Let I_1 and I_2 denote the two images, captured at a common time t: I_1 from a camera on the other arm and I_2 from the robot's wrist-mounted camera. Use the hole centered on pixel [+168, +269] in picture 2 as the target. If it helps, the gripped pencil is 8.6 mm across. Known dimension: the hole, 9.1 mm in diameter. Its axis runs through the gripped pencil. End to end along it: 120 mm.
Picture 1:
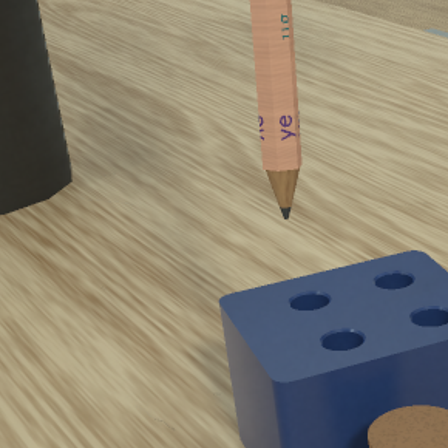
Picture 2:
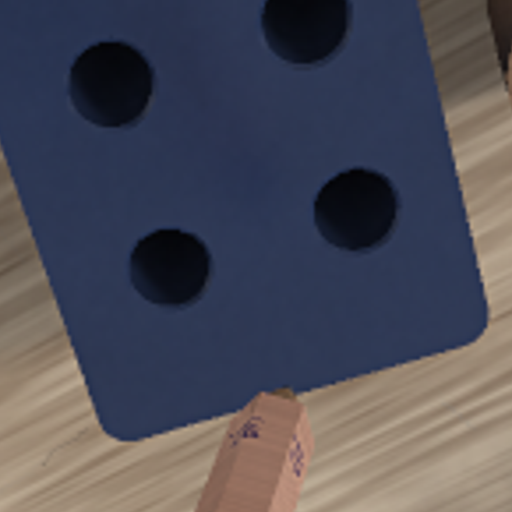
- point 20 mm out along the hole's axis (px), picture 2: (167, 341)
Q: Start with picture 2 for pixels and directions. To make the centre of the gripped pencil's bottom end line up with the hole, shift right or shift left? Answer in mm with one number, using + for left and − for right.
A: +12.2
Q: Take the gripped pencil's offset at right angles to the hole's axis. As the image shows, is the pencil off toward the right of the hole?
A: Yes
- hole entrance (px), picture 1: (309, 300)
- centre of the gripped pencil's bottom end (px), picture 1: (286, 219)
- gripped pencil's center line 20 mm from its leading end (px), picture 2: (259, 469)
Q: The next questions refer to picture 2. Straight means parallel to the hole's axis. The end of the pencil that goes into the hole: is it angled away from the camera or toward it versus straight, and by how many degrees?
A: Away from the camera, 3°
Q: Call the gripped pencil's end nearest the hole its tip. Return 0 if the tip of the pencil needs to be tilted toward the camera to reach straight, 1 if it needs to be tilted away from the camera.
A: 0
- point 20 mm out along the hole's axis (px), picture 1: (300, 221)
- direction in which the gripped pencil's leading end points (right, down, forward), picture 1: [0.04, 0.94, 0.34]
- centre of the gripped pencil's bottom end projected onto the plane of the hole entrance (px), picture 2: (278, 293)
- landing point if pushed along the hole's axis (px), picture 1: (298, 326)
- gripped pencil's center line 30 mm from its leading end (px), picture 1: (275, 74)
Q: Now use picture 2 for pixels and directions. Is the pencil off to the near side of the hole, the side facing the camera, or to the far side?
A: far
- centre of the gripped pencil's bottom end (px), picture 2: (287, 389)
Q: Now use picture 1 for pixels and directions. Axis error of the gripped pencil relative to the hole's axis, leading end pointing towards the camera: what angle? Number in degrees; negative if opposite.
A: +10
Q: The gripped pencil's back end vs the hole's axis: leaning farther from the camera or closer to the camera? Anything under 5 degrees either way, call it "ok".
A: farther
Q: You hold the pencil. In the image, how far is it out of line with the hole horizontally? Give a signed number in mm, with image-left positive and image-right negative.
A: +3.1 mm
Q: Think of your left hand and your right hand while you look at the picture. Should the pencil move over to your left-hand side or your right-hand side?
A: It should move over to the right-hand side.
